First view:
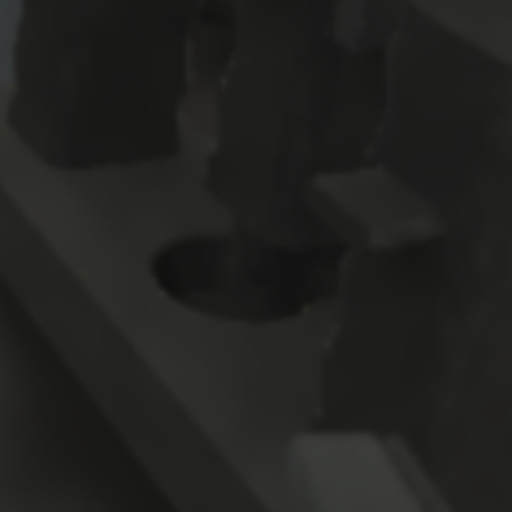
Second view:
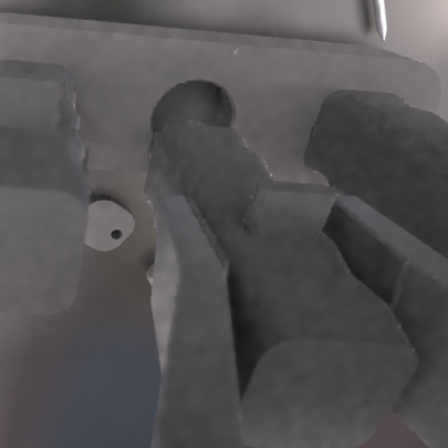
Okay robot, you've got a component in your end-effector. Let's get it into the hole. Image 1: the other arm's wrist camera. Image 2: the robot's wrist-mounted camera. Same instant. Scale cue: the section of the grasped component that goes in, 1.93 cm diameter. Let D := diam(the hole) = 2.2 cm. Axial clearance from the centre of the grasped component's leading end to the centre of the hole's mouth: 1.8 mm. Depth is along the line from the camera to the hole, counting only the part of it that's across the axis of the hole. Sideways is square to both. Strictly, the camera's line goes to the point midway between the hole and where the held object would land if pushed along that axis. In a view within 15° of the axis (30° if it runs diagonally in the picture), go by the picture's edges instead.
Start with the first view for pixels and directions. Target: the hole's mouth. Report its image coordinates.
[232, 275]

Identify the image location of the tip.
[292, 262]

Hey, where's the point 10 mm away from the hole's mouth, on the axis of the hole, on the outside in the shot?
[243, 214]

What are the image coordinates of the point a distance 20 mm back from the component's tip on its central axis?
[321, 137]

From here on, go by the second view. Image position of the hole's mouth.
[192, 120]

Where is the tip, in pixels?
[182, 149]

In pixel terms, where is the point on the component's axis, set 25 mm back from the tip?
[212, 204]

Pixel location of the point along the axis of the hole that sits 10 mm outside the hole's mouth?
[204, 135]

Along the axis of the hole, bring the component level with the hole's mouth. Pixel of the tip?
[180, 146]

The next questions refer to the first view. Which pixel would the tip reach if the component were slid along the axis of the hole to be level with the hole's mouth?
[290, 273]

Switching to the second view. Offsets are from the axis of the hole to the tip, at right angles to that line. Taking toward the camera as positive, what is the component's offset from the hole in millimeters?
-5.1 mm

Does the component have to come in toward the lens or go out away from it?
in

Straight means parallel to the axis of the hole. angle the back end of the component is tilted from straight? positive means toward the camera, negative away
-2°

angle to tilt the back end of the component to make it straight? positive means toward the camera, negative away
+2°

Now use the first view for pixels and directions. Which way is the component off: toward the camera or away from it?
Away from the camera, 3.6 mm.

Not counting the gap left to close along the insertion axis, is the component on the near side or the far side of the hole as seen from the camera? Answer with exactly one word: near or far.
far
